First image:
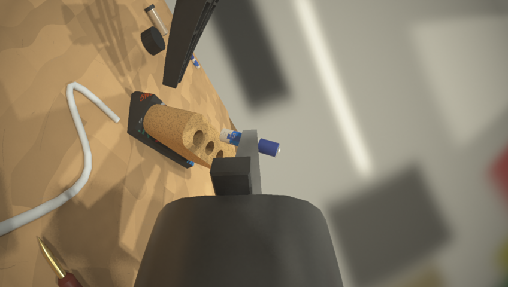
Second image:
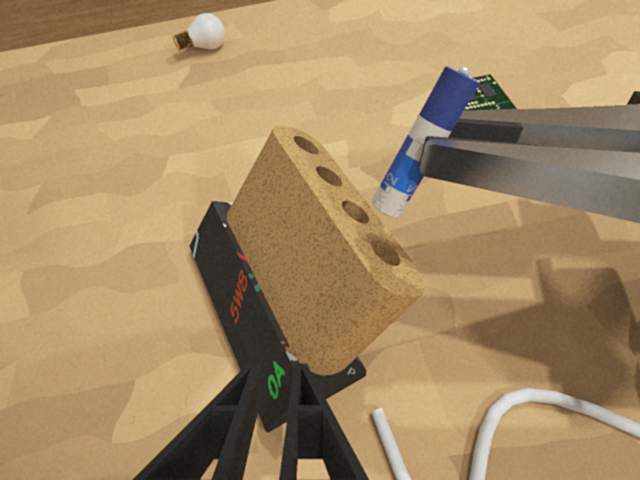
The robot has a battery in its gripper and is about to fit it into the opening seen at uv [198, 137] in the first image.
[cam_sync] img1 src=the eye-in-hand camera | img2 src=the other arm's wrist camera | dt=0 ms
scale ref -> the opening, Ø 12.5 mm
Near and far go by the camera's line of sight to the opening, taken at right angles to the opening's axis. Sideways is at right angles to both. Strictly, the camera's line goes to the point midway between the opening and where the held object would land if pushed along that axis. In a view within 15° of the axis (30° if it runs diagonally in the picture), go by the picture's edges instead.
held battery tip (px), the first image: (222, 134)
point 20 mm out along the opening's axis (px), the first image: (219, 144)
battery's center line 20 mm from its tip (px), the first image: (246, 141)
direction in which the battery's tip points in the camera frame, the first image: [-0.94, -0.27, 0.22]
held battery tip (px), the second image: (385, 208)
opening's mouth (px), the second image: (385, 252)
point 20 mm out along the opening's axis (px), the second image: (422, 211)
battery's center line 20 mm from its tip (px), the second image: (417, 153)
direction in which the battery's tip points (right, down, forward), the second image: [-0.40, 0.79, 0.47]
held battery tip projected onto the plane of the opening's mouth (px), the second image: (359, 240)
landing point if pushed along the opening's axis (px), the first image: (207, 130)
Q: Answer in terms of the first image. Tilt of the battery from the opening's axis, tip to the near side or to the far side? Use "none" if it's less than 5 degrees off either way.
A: near side
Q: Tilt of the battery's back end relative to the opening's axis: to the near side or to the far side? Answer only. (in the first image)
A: far side
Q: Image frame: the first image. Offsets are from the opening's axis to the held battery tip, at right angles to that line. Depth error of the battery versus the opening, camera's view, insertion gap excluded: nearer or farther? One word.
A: farther
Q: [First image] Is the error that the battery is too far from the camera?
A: Yes
